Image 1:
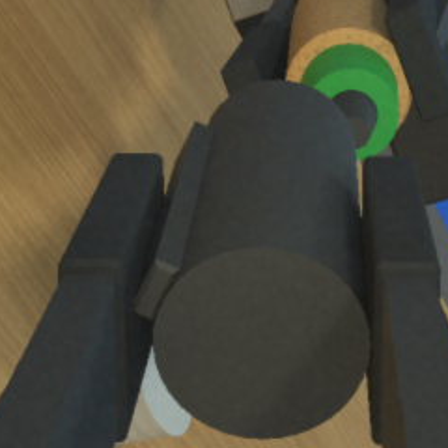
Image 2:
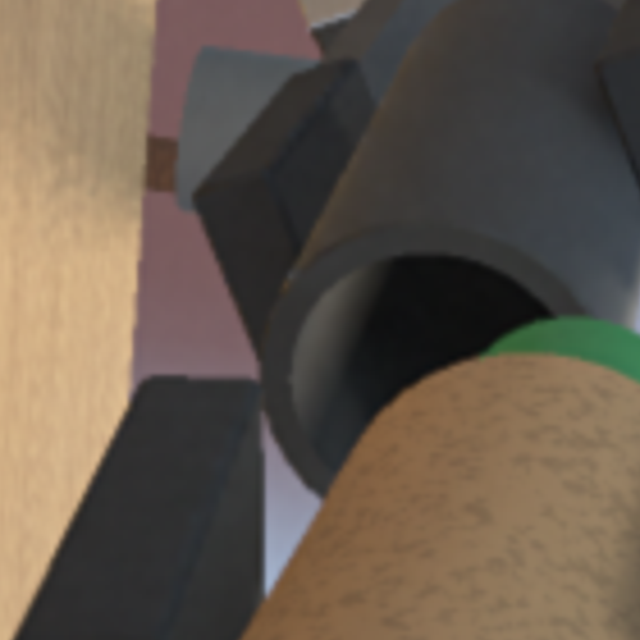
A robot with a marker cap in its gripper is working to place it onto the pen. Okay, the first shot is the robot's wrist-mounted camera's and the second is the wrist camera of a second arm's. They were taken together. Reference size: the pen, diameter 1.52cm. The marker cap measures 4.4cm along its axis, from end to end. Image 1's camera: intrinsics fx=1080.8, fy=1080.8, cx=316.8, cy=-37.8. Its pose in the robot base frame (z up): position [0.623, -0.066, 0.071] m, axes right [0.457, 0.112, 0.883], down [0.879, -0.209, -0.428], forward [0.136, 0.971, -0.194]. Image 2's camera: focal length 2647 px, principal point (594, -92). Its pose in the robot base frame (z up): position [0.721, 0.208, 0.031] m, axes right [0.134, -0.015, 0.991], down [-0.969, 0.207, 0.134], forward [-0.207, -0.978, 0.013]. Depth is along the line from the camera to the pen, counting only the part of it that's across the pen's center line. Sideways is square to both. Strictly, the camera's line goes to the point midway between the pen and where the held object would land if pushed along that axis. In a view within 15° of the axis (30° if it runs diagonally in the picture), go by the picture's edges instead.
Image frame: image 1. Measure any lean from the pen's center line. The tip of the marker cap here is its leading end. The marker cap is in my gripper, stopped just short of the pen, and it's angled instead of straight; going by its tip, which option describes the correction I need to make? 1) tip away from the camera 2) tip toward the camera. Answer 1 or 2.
1
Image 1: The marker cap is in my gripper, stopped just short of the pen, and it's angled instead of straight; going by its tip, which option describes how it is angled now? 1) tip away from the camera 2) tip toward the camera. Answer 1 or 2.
2
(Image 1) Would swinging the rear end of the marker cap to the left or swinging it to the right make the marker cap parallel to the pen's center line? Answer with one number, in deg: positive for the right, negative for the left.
0
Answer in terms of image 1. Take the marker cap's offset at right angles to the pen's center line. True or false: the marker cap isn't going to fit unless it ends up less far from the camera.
True
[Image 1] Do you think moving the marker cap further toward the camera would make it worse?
No
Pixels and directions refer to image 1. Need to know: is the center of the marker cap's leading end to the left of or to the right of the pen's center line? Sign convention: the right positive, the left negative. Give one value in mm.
-10.0
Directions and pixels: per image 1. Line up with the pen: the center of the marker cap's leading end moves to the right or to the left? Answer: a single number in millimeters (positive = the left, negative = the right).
-10.0
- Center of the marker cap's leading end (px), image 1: (279, 151)
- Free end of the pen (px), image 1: (353, 133)
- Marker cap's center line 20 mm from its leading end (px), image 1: (272, 223)
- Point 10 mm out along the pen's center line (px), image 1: (356, 158)
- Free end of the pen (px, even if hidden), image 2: (604, 383)
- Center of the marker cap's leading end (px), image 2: (435, 388)
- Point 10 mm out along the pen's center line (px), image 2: (628, 321)
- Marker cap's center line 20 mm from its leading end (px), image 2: (486, 247)
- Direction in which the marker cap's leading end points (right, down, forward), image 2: [-0.11, 0.28, -0.96]
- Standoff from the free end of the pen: 2.7 mm
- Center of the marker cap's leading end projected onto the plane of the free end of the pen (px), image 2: (425, 406)
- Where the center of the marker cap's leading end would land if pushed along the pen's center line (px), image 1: (279, 144)
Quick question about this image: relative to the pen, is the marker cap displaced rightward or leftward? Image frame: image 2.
It's displaced leftward.
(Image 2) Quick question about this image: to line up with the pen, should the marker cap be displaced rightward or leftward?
It should be displaced rightward.
